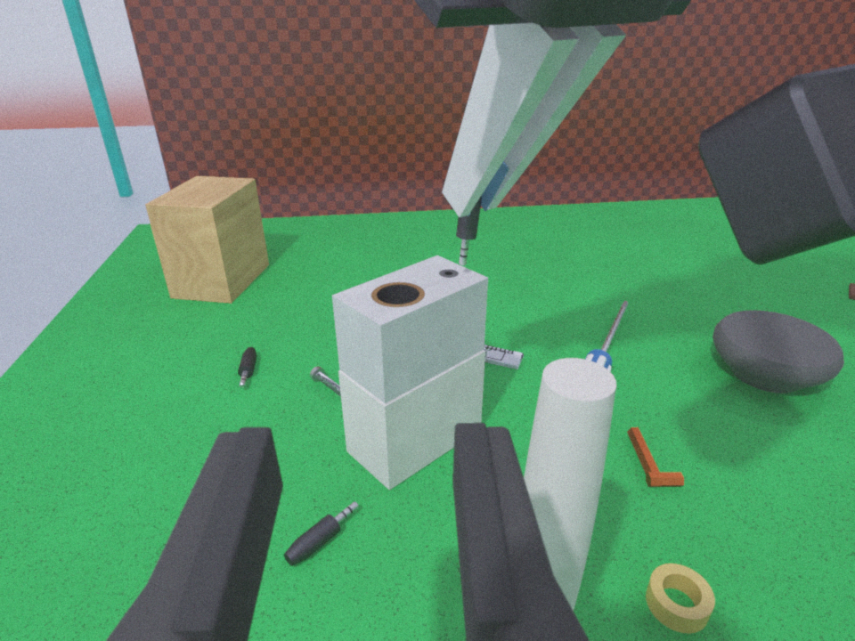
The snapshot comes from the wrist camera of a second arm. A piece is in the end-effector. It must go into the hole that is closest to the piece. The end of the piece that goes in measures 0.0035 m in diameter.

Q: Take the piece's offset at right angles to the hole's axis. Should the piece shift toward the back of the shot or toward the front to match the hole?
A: Toward the back

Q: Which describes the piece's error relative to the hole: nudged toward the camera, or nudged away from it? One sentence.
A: It's nudged toward the camera.

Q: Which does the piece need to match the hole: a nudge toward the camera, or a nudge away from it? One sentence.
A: It needs a nudge away from the camera.

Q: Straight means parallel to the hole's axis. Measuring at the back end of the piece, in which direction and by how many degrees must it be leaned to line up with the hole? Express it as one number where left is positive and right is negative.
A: +5°

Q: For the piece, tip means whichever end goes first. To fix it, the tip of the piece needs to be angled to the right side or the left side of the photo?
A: It needs to be angled to the right side.

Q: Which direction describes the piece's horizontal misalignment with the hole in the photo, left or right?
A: Right

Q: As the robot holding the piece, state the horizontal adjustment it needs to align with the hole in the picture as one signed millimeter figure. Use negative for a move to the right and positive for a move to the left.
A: +6 mm

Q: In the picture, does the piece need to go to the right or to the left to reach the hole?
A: It needs to go to the left.
